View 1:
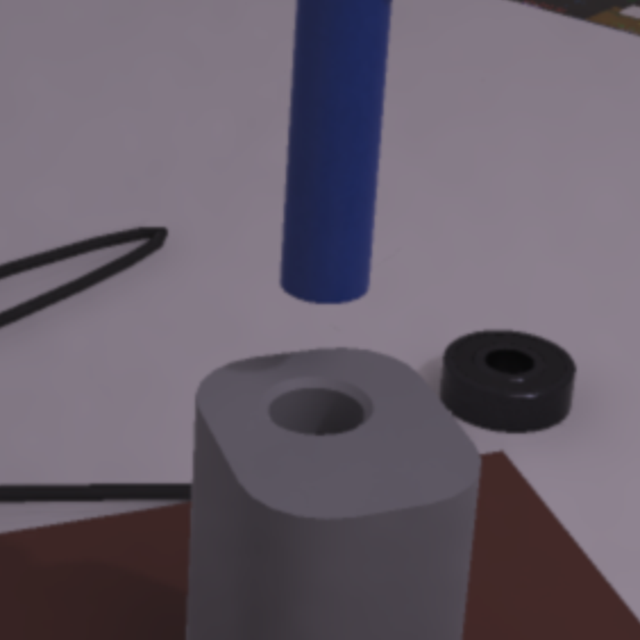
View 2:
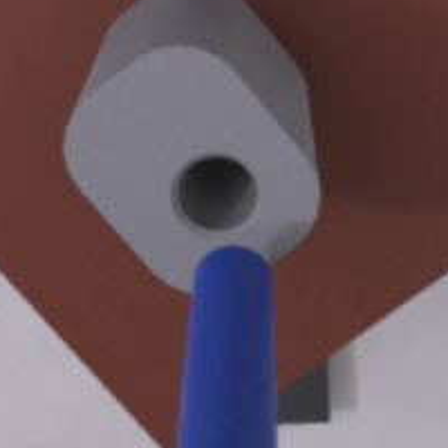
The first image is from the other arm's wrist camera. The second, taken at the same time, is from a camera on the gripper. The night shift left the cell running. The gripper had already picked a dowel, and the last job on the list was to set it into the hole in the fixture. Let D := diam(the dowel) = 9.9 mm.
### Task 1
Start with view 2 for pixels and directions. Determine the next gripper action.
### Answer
Shift the dowel 2.6 mm to the left and 6.7 mm nearer to the camera. Then slide it straight in.
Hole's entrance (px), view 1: [317, 405]
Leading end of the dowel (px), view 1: [324, 283]
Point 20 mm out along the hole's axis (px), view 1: [328, 239]
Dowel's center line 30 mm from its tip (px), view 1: [342, 26]
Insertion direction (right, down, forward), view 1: [-0.10, 0.93, 0.36]
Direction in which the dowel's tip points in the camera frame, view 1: [-0.10, 0.93, 0.36]
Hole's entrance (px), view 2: [217, 196]
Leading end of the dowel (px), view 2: [233, 282]
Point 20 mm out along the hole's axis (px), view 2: [212, 261]
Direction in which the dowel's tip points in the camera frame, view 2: [0.01, -0.25, 0.97]
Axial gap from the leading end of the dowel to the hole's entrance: 11.2 mm
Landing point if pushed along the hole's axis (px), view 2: [234, 244]
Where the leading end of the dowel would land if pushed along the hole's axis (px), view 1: [318, 372]
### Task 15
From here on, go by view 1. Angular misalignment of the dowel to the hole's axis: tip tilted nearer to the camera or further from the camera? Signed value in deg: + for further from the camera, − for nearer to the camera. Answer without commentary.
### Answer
0
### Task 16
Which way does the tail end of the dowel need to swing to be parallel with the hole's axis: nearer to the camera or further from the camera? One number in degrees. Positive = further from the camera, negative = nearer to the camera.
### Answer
0
